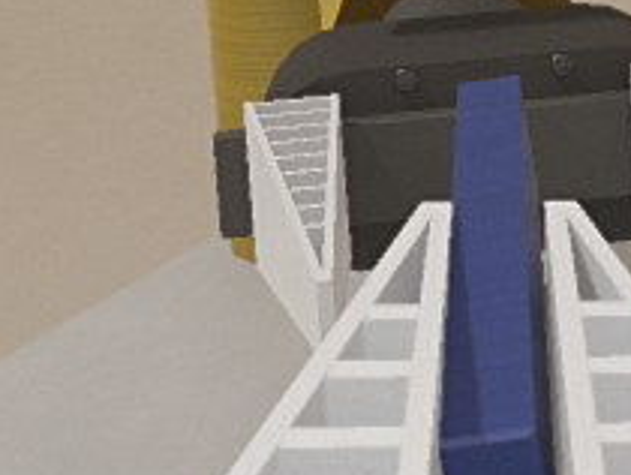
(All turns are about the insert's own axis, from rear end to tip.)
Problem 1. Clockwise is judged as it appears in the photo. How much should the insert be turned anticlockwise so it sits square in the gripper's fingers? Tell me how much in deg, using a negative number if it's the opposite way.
-9
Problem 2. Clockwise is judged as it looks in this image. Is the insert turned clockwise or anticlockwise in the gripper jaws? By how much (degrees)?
9° anticlockwise
